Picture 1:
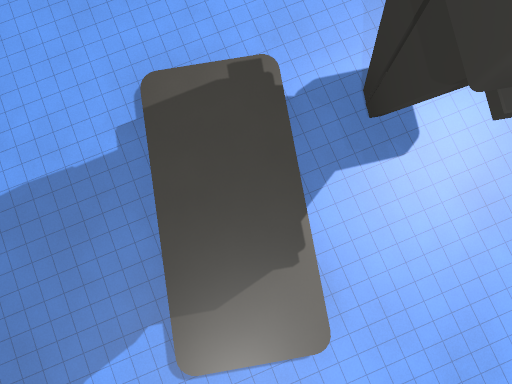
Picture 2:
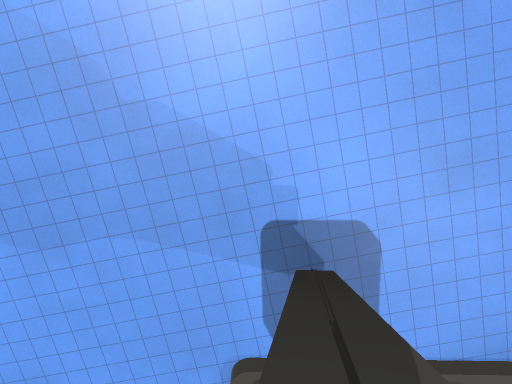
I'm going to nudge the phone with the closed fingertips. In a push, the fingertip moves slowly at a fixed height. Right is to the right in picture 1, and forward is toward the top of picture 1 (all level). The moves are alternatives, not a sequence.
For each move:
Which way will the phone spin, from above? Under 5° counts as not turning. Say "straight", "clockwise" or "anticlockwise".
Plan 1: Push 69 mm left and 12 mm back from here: anticlockwise
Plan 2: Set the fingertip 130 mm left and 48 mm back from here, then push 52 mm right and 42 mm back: anticlockwise
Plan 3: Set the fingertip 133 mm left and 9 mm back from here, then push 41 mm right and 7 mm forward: clockwise
